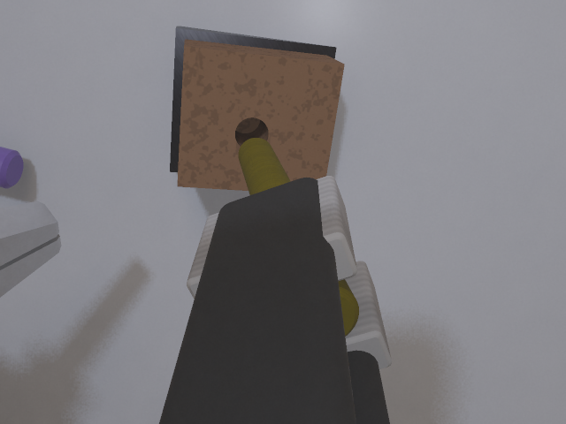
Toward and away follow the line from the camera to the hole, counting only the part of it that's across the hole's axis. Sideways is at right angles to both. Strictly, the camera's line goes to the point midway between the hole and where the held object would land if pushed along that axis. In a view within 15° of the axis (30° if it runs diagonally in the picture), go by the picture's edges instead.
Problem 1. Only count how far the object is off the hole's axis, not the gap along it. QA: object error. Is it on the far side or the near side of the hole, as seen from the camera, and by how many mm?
Far side, 0.8 mm
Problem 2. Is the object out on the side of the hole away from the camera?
Yes
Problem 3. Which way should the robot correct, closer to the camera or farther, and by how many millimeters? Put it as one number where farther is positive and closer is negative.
-0.8 mm
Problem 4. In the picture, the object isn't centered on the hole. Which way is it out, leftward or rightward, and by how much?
Leftward, 0.9 mm
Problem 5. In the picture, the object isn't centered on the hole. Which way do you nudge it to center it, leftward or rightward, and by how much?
Rightward, 0.9 mm
